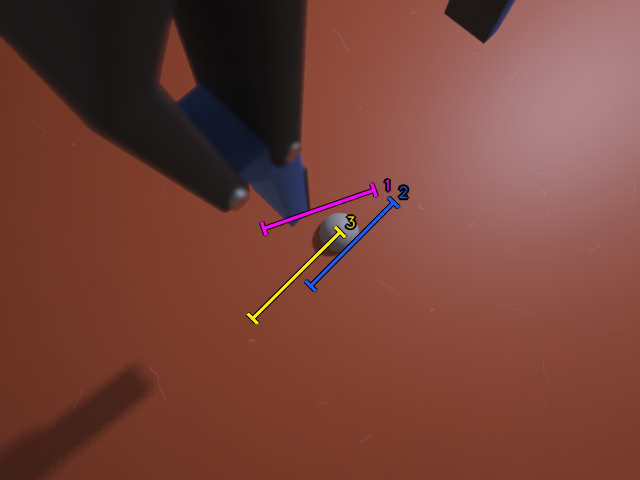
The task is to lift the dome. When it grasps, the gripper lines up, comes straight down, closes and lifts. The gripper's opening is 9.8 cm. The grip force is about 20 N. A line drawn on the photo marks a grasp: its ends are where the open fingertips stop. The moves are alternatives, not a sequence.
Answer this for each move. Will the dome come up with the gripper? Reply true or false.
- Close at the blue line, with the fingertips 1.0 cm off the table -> false
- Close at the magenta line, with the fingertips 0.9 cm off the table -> false
